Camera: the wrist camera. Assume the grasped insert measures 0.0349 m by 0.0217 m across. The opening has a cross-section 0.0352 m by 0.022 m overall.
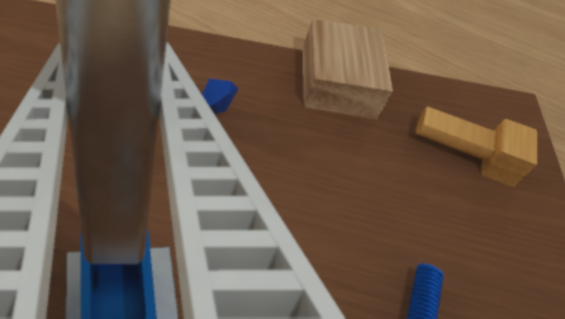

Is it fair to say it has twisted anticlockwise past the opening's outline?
No
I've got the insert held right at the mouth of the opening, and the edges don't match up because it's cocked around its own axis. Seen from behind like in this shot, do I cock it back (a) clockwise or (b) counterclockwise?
b
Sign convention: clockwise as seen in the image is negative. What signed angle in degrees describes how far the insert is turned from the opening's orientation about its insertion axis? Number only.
-2
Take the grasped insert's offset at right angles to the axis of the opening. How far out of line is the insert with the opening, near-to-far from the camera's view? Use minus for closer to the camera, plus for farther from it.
+8.5 mm
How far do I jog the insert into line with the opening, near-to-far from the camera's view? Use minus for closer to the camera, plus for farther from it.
-8.5 mm
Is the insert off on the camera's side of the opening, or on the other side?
the other side
